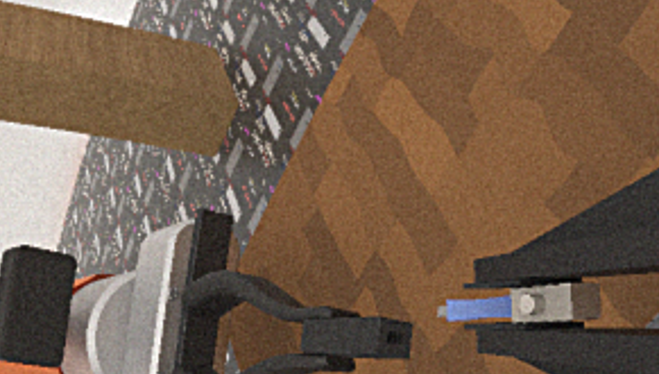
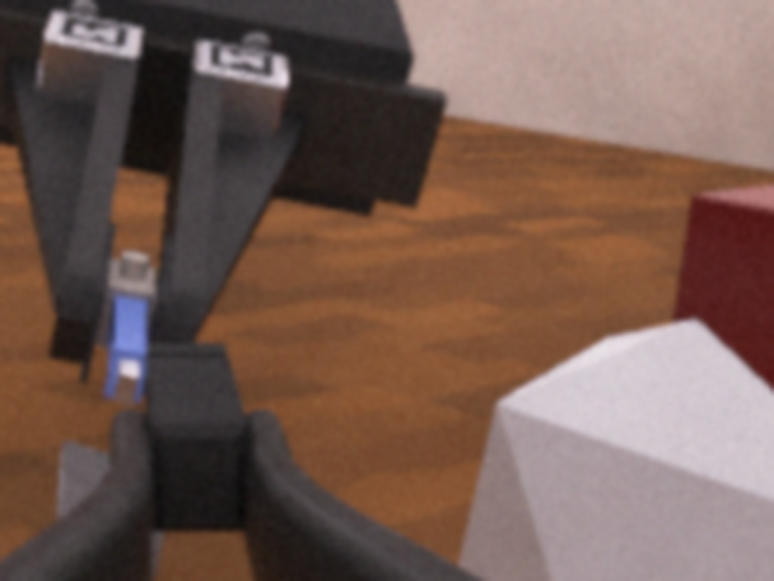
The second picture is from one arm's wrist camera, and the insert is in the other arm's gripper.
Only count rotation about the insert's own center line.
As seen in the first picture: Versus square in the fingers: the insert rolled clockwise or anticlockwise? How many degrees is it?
0°
